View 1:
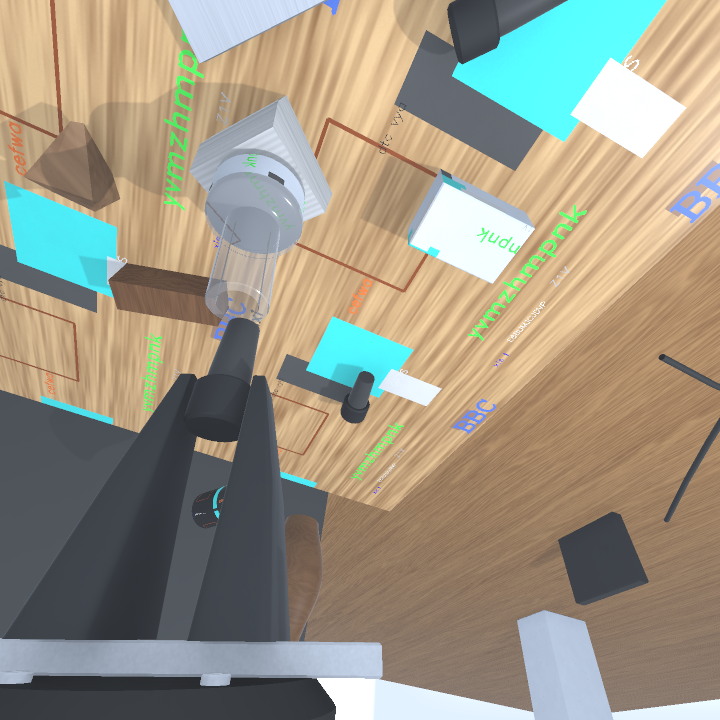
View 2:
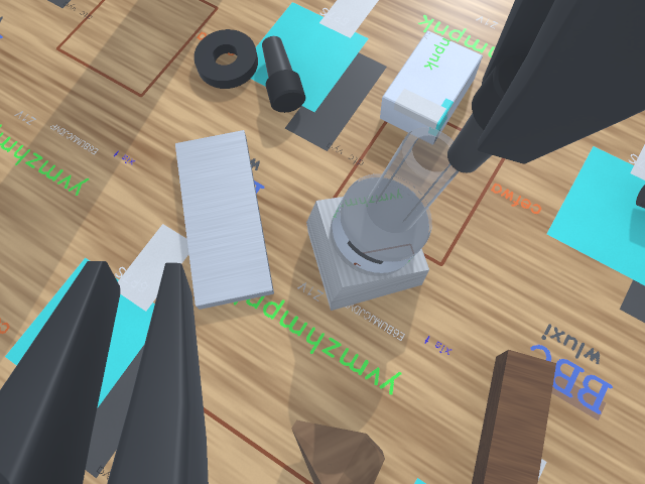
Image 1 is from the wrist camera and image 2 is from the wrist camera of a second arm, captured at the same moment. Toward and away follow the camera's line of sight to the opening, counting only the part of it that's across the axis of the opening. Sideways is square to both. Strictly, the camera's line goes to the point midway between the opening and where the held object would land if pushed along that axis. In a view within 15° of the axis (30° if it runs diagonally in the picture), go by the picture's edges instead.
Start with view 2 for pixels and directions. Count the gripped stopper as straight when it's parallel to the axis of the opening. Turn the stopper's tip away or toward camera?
toward
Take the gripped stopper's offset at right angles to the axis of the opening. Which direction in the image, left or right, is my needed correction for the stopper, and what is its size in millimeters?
Left, 9 mm
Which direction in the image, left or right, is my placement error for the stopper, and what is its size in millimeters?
Right, 9 mm
